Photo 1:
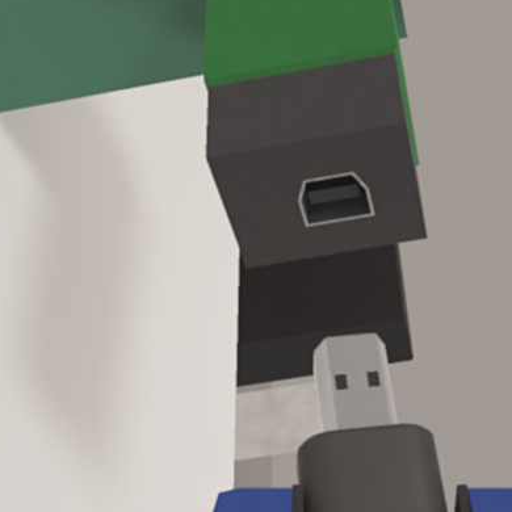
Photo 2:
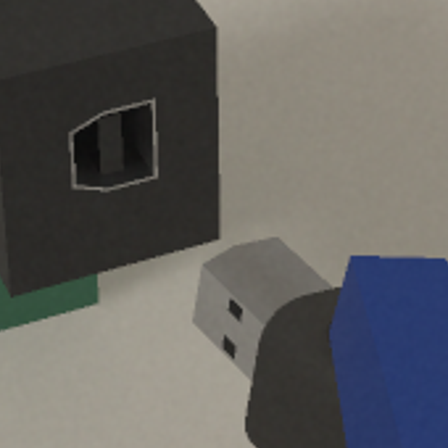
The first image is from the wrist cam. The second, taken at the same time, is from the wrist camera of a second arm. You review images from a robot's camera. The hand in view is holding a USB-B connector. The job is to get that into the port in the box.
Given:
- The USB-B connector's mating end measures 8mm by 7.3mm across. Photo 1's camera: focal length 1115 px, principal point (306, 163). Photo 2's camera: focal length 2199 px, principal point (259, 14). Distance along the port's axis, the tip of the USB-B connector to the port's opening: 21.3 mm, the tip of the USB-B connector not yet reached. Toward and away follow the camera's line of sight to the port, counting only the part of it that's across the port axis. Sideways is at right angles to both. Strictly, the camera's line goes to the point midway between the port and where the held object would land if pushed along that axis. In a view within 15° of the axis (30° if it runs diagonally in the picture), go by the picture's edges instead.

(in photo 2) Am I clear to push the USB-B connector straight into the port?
Not yet. Tilt the USB-B connector's back end 10° left, pivoting on its tip. Twist it 12° counterclockwise, as seen from its back end. Shift the USB-B connector 2.4 mm left and 1.2 mm closer to the camera. Then guide it straight in.

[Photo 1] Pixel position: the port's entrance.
(334, 198)

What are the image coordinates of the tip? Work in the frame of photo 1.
(348, 349)

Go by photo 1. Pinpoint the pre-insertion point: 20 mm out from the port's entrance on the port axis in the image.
(344, 325)

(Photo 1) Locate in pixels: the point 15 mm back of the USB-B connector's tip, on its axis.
(367, 476)

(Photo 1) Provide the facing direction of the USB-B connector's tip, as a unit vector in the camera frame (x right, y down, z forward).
[-0.11, -0.79, 0.60]

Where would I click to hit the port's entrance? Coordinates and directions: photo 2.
(113, 149)

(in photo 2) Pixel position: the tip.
(232, 283)

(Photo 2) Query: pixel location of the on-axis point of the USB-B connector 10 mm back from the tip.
(298, 347)

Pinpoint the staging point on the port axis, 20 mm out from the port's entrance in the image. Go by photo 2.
(196, 281)

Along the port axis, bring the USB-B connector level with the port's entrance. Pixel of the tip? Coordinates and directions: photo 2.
(141, 143)

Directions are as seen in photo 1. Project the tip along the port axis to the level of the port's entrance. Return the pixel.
(337, 213)

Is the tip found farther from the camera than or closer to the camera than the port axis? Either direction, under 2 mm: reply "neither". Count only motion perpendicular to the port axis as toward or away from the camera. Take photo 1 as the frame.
Farther
